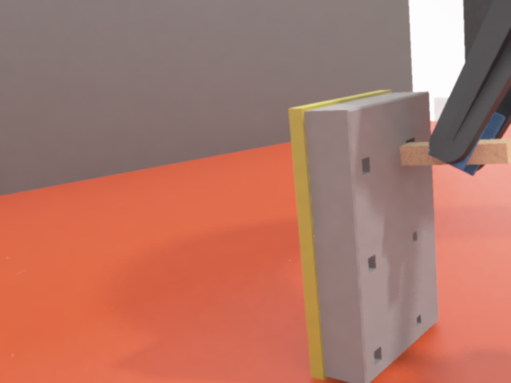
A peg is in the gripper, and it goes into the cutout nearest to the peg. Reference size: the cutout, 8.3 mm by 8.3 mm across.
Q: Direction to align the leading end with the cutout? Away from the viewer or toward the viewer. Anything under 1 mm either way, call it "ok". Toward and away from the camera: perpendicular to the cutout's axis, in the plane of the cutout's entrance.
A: away

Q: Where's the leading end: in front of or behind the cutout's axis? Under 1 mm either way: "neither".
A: in front

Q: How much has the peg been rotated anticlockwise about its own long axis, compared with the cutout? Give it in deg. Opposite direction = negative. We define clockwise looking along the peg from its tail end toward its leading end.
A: 4

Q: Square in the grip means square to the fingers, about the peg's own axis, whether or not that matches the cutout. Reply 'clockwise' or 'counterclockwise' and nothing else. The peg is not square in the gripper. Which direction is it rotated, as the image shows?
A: counterclockwise

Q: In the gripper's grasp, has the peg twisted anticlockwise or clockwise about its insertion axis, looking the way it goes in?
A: Anticlockwise

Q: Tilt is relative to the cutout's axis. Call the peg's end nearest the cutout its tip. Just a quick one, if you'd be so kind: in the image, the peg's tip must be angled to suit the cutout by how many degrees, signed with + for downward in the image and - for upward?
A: -2°

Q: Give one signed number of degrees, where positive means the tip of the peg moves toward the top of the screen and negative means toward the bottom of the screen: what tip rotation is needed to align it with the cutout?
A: 2

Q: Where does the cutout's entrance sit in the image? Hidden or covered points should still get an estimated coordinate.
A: (410, 148)

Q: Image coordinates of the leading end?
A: (405, 154)

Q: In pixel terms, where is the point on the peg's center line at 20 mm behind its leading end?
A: (452, 152)

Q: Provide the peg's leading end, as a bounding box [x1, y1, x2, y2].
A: [399, 142, 410, 165]

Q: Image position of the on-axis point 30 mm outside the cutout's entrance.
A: (483, 149)

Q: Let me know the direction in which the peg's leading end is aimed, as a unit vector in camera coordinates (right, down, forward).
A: [-0.77, -0.01, 0.63]

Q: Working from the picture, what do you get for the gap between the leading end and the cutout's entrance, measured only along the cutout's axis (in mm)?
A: 0 mm

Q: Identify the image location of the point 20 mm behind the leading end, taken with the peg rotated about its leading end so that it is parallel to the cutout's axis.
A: (452, 154)

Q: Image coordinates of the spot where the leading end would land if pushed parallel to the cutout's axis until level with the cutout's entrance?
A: (404, 154)
